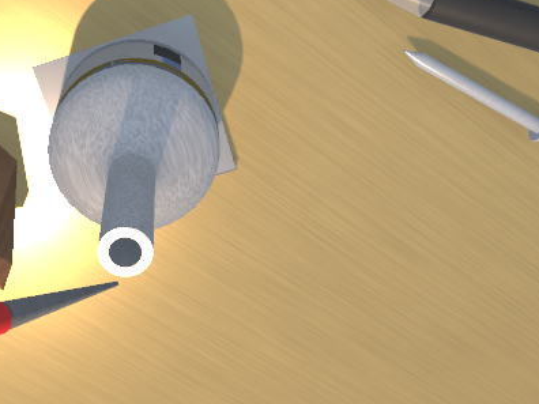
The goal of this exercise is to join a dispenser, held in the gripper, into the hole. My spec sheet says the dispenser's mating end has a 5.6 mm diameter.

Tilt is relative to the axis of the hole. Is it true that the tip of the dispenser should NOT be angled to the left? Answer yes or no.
no
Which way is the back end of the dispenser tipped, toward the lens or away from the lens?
Toward the lens
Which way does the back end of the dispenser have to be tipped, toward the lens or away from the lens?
Away from the lens
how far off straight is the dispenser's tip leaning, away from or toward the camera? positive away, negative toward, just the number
+18°
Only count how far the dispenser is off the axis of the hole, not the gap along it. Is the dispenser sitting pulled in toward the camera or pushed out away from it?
Pushed out away from the camera, 2 mm.
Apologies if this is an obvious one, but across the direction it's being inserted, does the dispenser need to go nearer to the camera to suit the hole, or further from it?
nearer
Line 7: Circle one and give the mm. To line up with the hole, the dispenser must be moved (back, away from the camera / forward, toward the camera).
Forward, toward the camera, 2 mm
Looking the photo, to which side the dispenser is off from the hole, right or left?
Left
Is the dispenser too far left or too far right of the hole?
left
